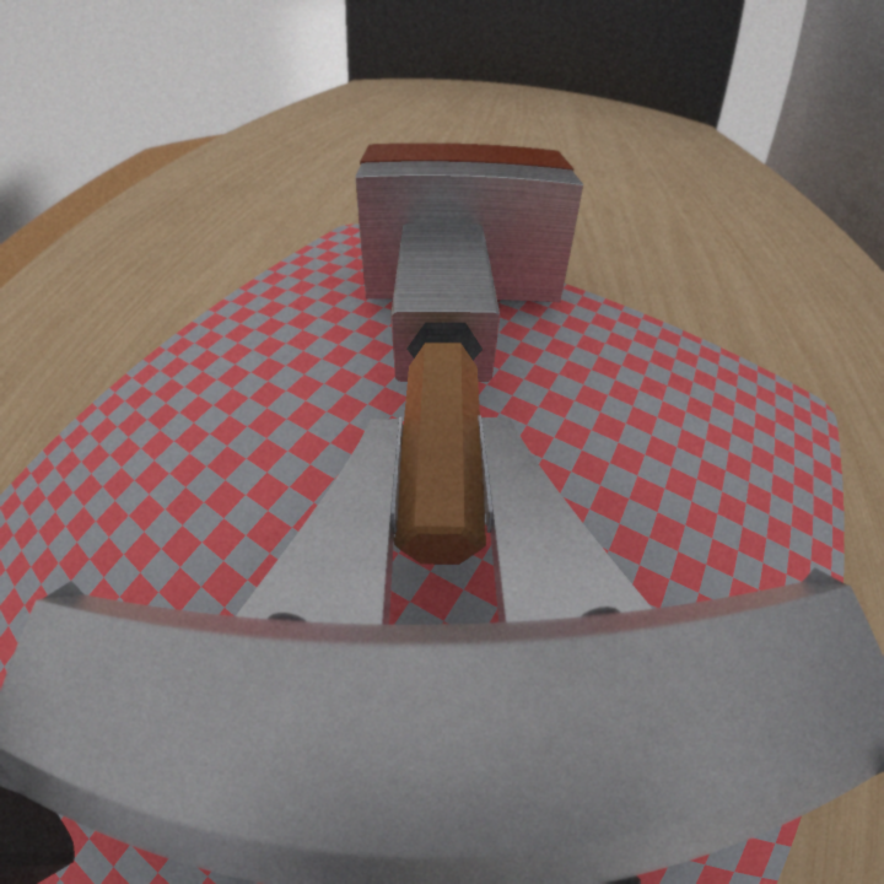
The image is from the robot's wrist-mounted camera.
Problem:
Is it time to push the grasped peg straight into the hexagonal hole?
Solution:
Yes. It's lined up and straight, so push it straight in.
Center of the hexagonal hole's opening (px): (444, 348)
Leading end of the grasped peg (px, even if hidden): (443, 363)
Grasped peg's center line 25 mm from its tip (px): (441, 439)
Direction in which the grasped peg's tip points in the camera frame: [0.00, -0.78, 0.63]
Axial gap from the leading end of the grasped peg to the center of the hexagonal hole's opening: 5.1 mm
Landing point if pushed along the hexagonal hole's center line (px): (442, 351)
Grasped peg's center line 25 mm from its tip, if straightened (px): (444, 439)
